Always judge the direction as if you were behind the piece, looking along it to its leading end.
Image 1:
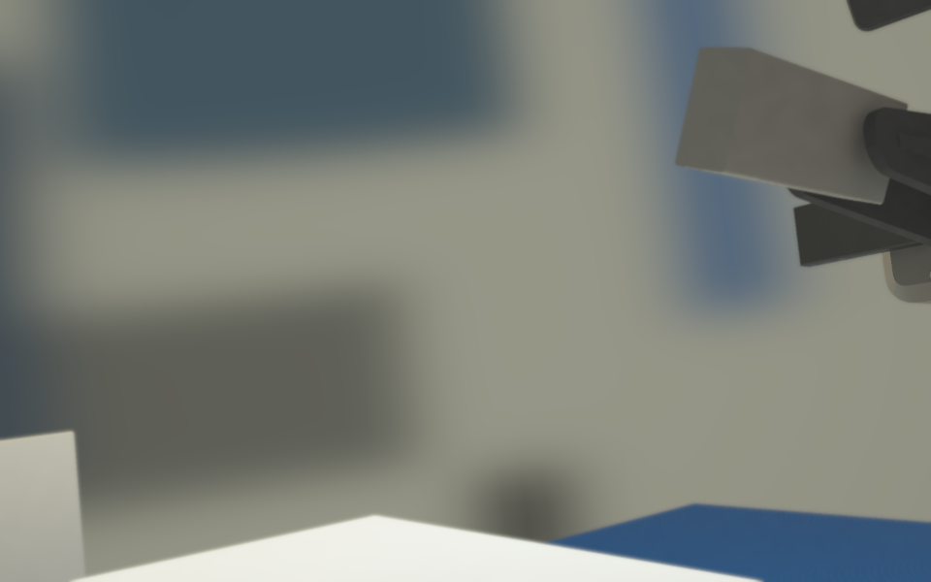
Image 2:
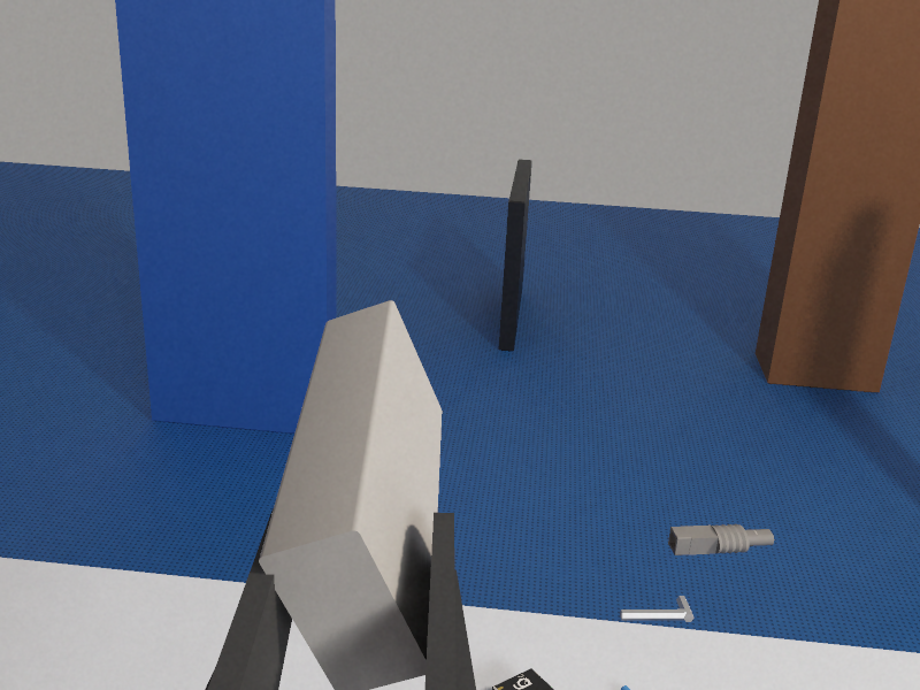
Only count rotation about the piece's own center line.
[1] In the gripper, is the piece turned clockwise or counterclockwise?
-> Counterclockwise
